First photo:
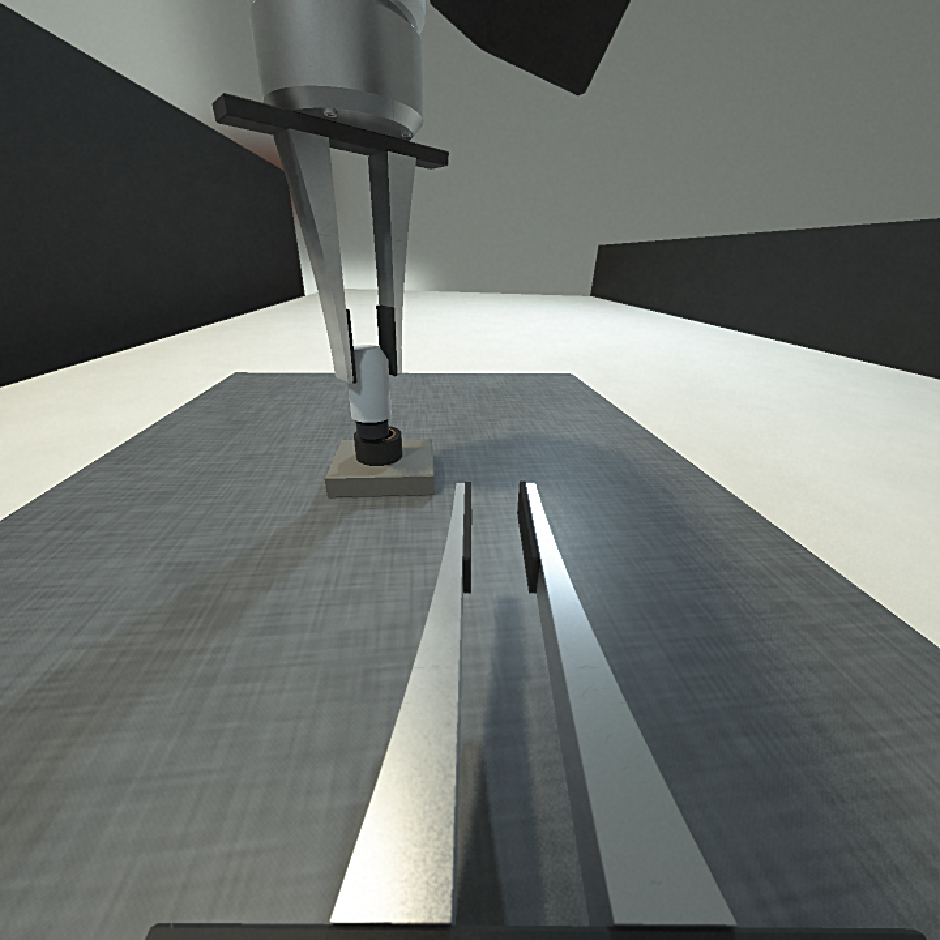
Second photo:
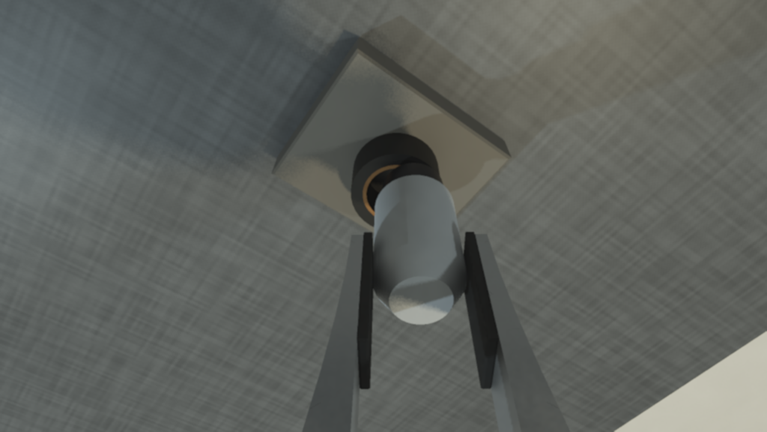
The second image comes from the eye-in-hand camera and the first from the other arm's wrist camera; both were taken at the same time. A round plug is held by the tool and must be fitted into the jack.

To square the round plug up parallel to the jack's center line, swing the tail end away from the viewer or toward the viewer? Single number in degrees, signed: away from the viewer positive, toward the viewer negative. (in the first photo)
-0.2
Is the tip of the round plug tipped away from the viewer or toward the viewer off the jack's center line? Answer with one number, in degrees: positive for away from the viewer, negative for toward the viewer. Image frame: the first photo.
-0.2
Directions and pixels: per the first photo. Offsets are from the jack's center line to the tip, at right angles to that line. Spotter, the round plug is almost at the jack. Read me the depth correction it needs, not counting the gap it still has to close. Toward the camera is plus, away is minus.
-5.6 mm
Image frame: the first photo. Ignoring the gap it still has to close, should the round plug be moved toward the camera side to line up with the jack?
No
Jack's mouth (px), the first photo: [377, 433]
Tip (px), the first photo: [373, 437]
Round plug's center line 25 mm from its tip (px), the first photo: [370, 397]
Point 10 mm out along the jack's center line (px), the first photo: [376, 418]
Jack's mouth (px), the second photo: [396, 194]
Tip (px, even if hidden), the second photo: [412, 185]
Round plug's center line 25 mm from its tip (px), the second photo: [416, 231]
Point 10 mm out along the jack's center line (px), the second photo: [397, 212]
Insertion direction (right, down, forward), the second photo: [0.00, -0.55, 0.83]
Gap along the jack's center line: 0.4 mm
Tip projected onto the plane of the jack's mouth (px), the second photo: [412, 184]
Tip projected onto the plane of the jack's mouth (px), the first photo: [373, 437]
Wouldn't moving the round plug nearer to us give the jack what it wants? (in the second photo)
No
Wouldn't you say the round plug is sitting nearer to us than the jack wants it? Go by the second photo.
Yes
